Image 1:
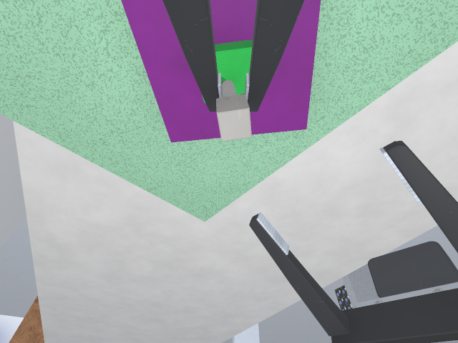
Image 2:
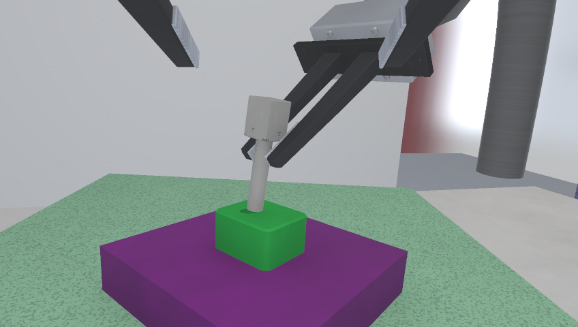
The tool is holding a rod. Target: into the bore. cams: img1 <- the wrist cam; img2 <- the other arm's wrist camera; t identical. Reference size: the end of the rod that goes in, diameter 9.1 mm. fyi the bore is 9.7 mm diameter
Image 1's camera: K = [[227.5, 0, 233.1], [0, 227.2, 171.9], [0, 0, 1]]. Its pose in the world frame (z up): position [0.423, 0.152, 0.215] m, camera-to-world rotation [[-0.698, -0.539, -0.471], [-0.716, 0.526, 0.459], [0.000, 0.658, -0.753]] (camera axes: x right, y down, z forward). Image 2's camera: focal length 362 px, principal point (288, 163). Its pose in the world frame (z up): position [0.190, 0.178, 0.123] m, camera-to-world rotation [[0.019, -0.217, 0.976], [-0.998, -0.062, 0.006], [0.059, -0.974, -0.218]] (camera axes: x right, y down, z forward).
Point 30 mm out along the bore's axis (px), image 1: (217, 102)
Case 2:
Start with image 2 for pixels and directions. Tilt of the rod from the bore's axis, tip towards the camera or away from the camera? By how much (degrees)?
1° away
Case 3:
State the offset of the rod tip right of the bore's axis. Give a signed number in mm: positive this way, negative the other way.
3.6
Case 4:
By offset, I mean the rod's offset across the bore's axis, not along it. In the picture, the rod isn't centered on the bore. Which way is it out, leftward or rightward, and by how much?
Rightward, 3.6 mm
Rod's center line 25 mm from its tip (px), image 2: (260, 166)
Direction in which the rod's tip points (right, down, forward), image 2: [-0.15, 0.96, 0.23]
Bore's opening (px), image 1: (219, 85)
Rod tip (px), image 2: (254, 208)
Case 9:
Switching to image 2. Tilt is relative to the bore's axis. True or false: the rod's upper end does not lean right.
false
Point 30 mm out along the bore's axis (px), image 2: (250, 159)
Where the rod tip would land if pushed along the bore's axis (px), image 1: (227, 85)
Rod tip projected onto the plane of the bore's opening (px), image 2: (254, 212)
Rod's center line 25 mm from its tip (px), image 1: (230, 99)
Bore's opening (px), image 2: (248, 209)
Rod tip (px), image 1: (227, 86)
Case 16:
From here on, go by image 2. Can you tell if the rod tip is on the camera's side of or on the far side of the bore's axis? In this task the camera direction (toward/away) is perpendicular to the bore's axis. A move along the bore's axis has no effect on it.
Camera's side
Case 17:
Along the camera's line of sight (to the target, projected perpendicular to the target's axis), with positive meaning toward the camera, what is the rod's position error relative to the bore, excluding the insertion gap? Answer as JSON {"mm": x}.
{"mm": 4.6}
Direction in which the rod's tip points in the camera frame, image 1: [-0.08, -0.61, 0.79]
